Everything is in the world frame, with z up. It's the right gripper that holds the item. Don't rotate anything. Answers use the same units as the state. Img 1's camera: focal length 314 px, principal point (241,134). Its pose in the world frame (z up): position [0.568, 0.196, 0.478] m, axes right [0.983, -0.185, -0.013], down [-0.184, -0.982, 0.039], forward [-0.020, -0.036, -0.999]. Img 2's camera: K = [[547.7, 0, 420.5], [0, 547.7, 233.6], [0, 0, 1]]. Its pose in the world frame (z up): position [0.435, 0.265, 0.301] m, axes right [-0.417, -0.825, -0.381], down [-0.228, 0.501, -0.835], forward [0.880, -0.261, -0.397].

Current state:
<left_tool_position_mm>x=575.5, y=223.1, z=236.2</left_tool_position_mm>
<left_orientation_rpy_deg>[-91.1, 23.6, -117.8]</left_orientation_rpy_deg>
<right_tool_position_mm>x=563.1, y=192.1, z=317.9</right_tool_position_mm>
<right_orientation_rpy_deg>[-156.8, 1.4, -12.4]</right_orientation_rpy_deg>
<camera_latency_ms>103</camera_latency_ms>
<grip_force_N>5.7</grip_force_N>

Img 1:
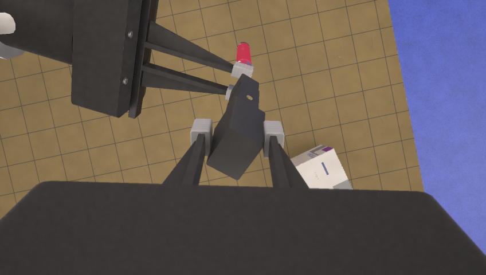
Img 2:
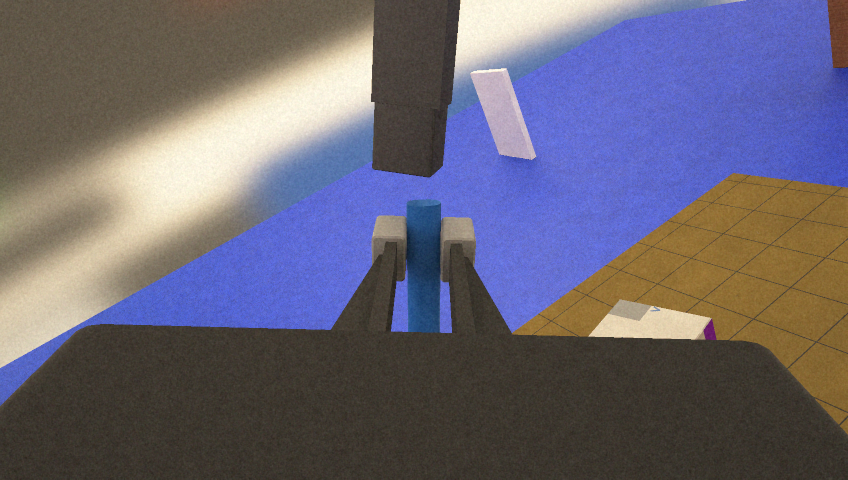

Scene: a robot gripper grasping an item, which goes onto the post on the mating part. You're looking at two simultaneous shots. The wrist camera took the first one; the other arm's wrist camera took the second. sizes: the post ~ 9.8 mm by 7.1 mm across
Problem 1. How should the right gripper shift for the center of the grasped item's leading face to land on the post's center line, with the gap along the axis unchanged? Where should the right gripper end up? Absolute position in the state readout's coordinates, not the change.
x=561.9, y=188.4, z=316.2
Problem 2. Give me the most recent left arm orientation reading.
[-91.1, 23.6, -117.8]
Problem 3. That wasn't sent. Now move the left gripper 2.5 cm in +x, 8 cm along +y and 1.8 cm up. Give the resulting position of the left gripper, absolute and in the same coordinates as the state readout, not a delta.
x=600.5, y=303.1, z=254.2
